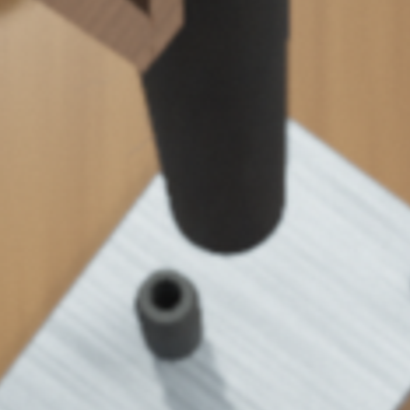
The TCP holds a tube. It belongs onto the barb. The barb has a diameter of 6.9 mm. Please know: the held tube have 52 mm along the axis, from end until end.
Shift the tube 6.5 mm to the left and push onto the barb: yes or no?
Yes. It's already straight, so go ahead.
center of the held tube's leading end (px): x=227, y=199
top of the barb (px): x=165, y=295
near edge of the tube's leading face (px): x=234, y=257
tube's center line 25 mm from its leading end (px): x=211, y=46
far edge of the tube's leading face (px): x=220, y=141
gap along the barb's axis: 23.1 mm
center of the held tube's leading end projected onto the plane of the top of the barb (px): x=230, y=283
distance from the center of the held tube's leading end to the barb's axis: 6.5 mm
